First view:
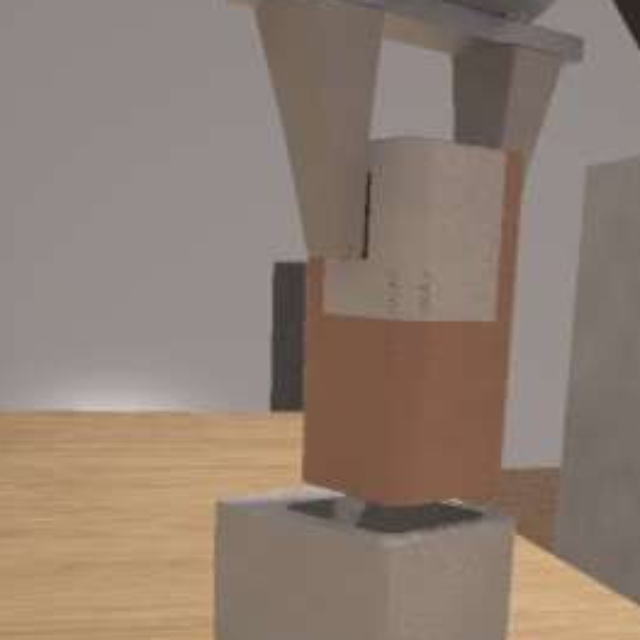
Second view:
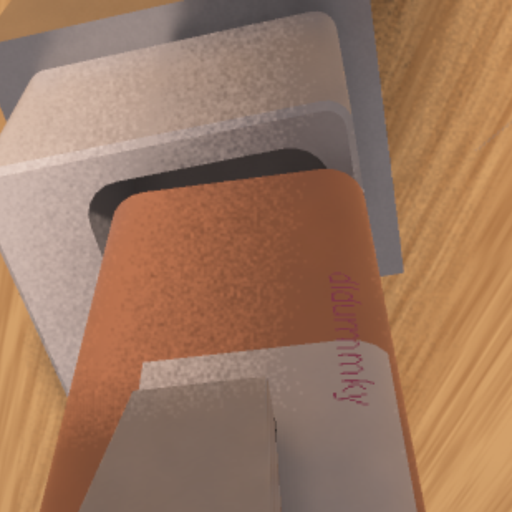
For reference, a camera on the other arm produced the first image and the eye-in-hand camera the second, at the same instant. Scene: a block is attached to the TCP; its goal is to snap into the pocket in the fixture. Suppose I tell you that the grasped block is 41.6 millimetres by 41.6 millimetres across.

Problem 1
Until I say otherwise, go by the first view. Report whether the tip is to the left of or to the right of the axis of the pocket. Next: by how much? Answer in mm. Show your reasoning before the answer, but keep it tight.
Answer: Tip at (400, 485), pocket at (385, 510)
Gap along the axis ≈ 7.7 mm
Pushed straight in, it lands at (399, 513)
Its miss has a component of 13.7 px to the right
Scale that way ≈ 3.67 px/mm
Offset = 13.7 / 3.67 = 3.7 mm
Answer: right, 3.7 mm
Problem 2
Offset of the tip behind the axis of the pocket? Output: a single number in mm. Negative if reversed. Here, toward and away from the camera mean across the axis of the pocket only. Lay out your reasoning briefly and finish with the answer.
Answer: The first view: tip at (400, 485), pocket at (385, 510)
The second view: tip at (250, 288), pocket at (227, 272)
Let g be the gap along the axis, d the offset away from the first view's camera, and s the offset to the right in the first view
s ≈ 3.7 mm
In the first view it looks 7.0 mm out along the axis: 0.98 g + 0.21 d = 7.0
In the second view it looks 4.1 mm across the axis (right is positive): -0.86 d + 0.52 s = 4.1
Solving: g = 7.7 mm, d = -2.5 mm
Answer: -2.5
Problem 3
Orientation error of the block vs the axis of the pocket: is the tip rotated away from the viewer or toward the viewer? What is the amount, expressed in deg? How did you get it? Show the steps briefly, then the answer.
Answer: If it were straight, the block would be seen about 80° from end-on
It's seen about 79° from end-on
Its back end leans 80 - 79 = 1° toward the viewer, so its tip points away from the viewer
Answer: away, 1°
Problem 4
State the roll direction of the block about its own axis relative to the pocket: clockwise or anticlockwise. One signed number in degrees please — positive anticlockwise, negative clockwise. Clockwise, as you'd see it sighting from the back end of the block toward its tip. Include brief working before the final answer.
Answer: Across its tip, its midline runs from (341, 493) to (453, 477)
Matched to the pocket, that would run from (345, 494) to (449, 477)
So it's rolled about 4° clockwise
Answer: -4
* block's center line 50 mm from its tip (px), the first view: (410, 295)
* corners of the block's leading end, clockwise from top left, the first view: (291, 479), (402, 466), (509, 491), (397, 509)
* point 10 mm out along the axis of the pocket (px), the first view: (387, 474)
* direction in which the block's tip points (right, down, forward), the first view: [-0.04, 0.97, 0.25]
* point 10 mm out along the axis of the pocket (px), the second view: (225, 303)
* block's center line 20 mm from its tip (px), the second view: (249, 360)
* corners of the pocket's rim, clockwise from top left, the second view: (76, 189), (324, 140), (359, 345), (148, 379)
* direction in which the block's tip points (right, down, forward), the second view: [0.00, -0.65, 0.76]
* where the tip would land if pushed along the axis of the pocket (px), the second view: (251, 265)
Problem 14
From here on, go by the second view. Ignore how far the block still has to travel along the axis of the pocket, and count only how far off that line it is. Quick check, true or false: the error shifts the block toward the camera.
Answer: True
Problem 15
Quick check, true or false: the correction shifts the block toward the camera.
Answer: False
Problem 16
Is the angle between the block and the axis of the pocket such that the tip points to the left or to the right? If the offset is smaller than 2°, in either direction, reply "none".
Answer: none
